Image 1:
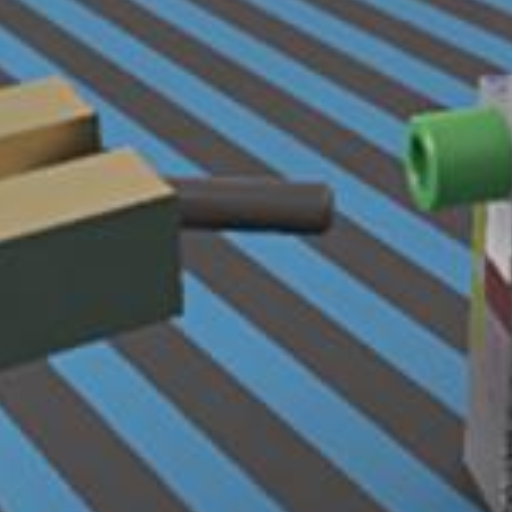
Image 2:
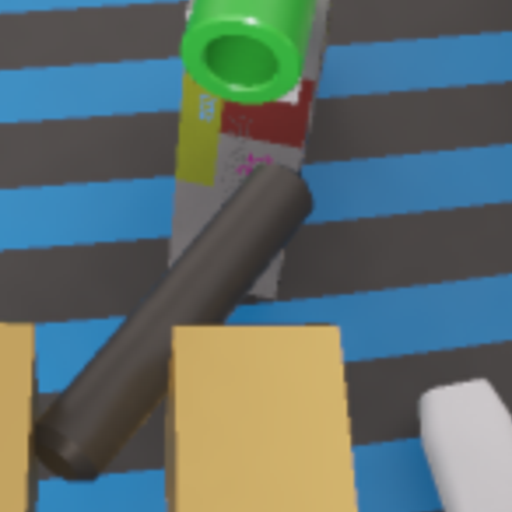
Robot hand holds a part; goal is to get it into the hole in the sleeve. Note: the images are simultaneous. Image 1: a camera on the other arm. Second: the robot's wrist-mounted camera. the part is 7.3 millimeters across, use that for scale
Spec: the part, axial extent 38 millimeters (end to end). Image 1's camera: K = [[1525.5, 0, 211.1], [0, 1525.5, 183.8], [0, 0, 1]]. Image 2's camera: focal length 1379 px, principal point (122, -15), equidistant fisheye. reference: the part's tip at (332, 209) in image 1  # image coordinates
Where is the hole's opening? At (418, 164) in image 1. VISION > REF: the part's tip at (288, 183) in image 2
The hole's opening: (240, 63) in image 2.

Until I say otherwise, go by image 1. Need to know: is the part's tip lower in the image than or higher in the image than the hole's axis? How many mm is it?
4.2 mm lower
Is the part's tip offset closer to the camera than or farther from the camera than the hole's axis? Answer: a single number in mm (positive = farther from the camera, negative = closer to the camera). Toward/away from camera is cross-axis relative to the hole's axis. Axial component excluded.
-6.4
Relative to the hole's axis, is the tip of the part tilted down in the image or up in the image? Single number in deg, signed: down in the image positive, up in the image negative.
11
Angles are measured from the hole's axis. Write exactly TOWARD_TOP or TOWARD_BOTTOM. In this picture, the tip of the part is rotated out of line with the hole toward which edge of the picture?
TOWARD_BOTTOM
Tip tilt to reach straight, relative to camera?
19° away from the camera.
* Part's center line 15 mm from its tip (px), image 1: (220, 204)
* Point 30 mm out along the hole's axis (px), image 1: (205, 196)
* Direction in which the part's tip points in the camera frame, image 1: [0.98, 0.04, -0.17]
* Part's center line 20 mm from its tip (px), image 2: (175, 321)
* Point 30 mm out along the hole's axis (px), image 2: (180, 292)
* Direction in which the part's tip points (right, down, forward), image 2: [0.58, -0.56, 0.59]
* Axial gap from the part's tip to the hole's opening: 14.4 mm
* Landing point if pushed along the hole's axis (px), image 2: (310, 79)
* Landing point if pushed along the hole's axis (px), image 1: (437, 193)
